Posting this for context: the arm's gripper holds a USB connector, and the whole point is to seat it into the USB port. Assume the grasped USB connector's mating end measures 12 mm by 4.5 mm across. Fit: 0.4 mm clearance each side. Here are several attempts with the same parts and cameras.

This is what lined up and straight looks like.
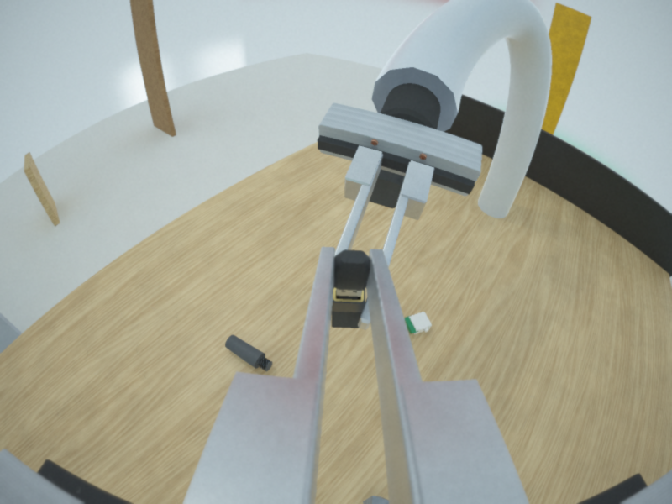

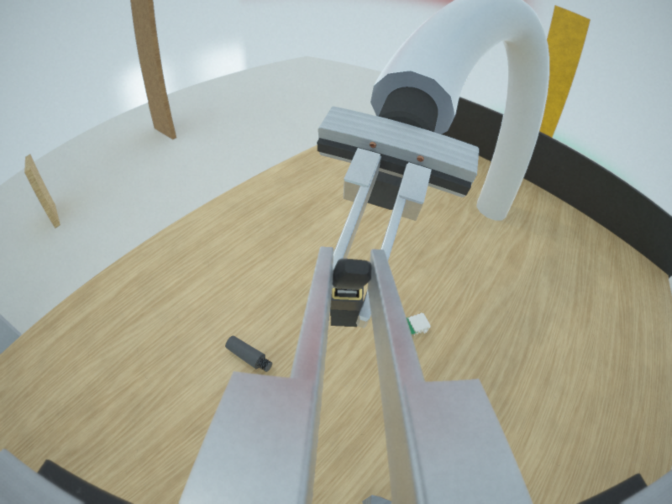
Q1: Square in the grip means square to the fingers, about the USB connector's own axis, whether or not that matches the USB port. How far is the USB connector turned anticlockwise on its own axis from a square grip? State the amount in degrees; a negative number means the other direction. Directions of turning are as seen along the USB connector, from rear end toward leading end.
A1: -1
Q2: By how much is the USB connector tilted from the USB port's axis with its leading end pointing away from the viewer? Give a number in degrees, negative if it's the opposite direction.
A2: 13
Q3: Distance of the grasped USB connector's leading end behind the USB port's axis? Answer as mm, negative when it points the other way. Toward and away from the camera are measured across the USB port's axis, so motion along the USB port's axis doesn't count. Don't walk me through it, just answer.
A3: 1
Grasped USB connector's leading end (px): [344, 284]
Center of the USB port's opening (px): [347, 292]
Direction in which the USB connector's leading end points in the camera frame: [-0.12, 0.30, 0.95]

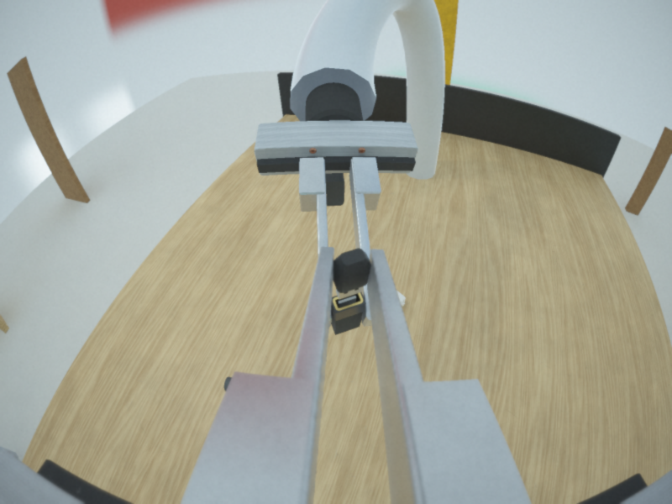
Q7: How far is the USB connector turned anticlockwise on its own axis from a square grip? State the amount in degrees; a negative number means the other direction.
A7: 22
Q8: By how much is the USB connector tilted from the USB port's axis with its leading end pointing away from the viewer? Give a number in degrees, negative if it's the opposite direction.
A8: 0
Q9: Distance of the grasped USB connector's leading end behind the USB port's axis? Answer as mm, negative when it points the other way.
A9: 0
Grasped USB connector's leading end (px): [349, 291]
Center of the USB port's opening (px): [348, 300]
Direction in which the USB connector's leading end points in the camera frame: [-0.01, 0.50, 0.86]

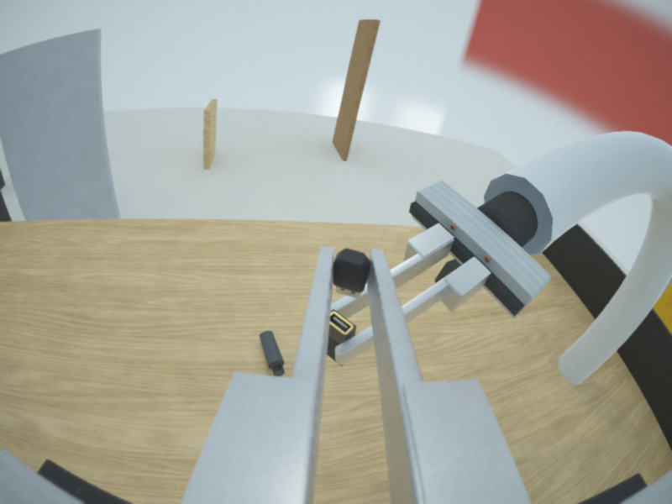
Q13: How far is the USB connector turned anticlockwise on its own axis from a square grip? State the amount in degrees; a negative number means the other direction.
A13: -15
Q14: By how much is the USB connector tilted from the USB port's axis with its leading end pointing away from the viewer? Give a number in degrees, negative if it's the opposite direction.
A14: 12
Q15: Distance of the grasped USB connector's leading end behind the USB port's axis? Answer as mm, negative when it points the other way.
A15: 4
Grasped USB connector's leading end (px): [348, 291]
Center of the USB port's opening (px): [339, 322]
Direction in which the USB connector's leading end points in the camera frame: [-0.01, 0.50, 0.86]

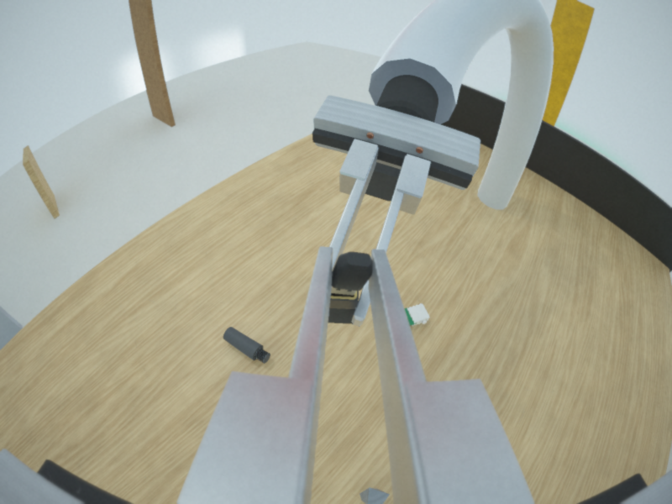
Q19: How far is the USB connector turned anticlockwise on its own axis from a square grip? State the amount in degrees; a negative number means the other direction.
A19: 0
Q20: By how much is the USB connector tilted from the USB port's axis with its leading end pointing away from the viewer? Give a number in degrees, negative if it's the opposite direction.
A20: 0
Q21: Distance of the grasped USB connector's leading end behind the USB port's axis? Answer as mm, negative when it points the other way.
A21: 0
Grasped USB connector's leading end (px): [341, 289]
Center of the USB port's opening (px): [341, 291]
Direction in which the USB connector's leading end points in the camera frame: [-0.17, 0.45, 0.88]

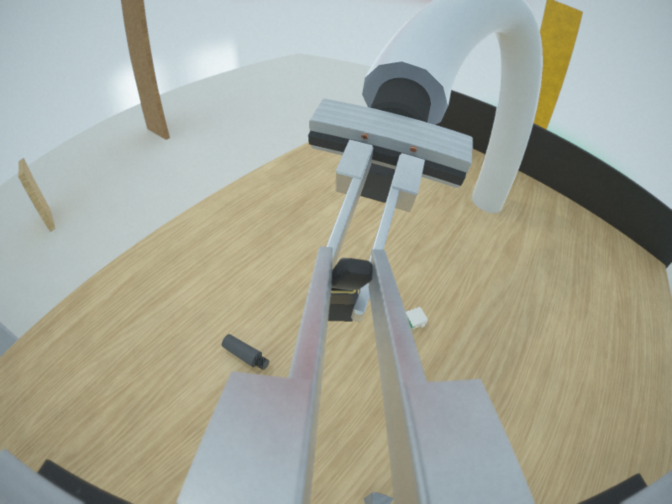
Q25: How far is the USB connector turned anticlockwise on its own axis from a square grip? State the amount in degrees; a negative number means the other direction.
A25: -2
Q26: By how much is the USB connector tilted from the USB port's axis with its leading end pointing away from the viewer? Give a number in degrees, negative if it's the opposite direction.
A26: 12
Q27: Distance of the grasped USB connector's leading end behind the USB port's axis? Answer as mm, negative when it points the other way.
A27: 0
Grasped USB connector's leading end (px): [341, 284]
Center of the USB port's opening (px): [340, 286]
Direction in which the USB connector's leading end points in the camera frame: [-0.19, 0.30, 0.94]

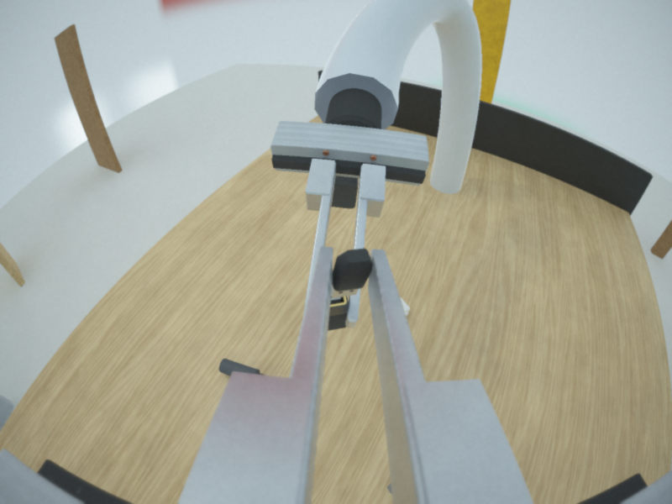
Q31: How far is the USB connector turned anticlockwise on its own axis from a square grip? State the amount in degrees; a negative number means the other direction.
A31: 15
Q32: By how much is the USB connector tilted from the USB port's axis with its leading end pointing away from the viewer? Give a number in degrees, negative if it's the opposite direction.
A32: -2
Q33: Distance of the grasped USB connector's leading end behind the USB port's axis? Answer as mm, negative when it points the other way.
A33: -3
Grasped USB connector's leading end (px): [343, 292]
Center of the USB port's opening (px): [332, 299]
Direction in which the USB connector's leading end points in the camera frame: [-0.14, 0.52, 0.84]

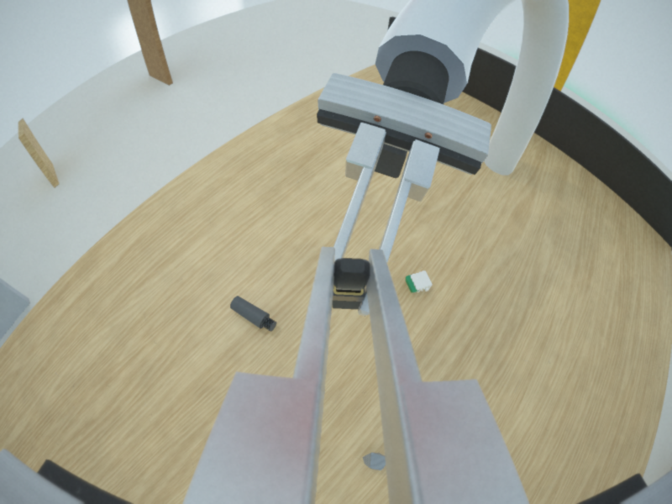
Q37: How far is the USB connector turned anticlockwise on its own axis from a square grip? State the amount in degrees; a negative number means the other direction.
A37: 0
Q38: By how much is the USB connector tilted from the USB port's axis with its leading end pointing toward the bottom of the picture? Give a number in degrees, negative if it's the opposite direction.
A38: 0
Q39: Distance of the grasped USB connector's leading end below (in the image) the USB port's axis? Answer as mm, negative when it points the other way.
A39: 0
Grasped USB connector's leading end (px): [349, 285]
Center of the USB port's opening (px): [348, 287]
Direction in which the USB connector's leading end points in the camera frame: [0.00, 0.33, 0.95]
